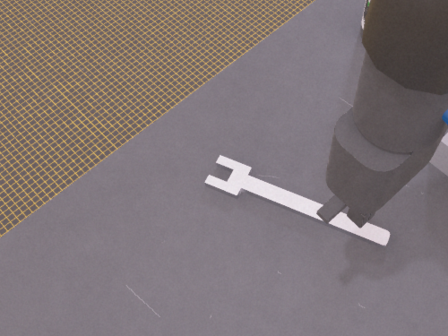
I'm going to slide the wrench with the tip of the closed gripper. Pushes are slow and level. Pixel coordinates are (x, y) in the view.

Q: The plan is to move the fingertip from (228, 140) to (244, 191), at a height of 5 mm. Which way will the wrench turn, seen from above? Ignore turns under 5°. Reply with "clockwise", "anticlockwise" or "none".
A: anticlockwise
